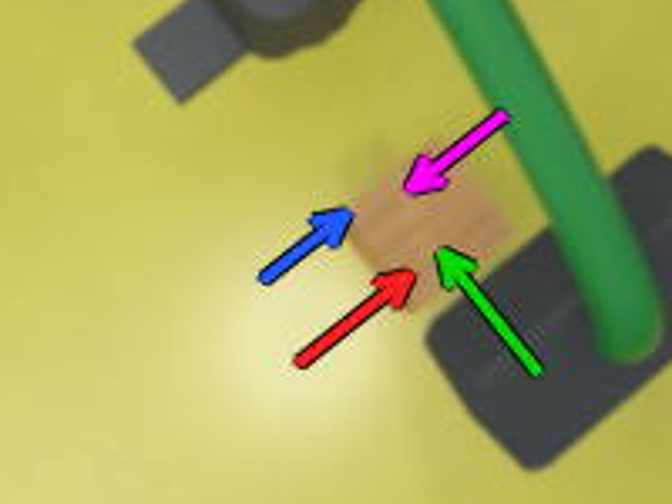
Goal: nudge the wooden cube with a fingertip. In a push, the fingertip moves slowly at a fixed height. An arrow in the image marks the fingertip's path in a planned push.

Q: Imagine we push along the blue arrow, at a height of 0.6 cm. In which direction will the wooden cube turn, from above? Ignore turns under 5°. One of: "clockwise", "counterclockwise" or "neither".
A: clockwise
